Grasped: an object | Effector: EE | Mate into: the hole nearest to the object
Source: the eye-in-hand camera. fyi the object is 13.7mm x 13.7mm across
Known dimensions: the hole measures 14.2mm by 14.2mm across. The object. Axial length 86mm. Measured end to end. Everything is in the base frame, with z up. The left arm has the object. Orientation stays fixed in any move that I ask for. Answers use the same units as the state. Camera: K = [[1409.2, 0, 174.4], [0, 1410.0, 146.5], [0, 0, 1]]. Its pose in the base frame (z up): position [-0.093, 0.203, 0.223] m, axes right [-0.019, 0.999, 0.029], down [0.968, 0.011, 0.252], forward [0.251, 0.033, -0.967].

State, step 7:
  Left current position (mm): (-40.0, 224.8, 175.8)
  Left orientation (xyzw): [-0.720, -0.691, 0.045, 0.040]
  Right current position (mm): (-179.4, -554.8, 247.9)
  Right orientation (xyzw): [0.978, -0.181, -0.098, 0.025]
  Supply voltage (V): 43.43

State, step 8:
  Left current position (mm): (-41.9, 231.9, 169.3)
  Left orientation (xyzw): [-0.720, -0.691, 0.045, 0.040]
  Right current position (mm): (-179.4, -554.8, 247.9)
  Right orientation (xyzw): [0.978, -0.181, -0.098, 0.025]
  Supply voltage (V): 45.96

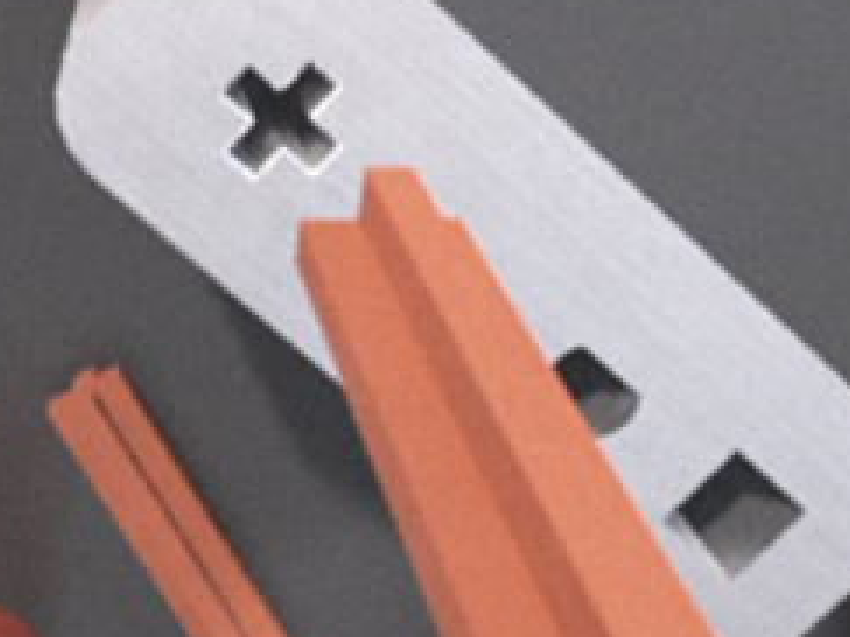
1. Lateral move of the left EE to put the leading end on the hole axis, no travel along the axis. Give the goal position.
(-41.1, 228.7, 169.3)
